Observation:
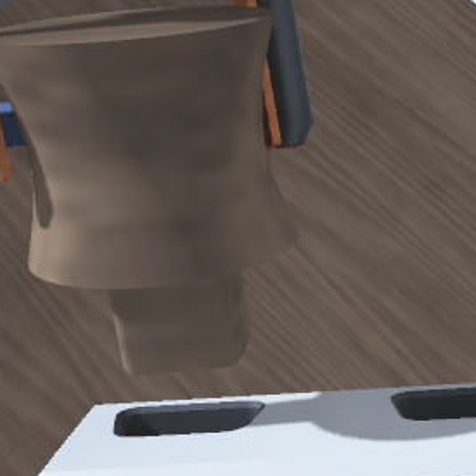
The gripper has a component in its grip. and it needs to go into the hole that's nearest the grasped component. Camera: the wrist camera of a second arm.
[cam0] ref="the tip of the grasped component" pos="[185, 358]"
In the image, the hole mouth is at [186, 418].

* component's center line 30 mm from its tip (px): [136, 76]
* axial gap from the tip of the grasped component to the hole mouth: 8 mm
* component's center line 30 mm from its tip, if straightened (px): [143, 73]
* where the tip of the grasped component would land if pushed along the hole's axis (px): [194, 425]

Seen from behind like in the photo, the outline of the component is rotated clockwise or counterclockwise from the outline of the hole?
counterclockwise

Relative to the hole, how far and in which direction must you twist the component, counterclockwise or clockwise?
Twist it 4° clockwise.

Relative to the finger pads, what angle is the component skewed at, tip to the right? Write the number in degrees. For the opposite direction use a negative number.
3

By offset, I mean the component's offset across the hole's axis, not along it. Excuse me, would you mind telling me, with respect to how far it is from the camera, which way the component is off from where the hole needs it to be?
Too near the camera

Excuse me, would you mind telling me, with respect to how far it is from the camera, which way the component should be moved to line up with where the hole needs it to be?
Farther from the camera

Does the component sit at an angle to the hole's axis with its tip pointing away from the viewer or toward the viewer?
away

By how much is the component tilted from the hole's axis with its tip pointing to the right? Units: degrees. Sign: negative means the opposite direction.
1
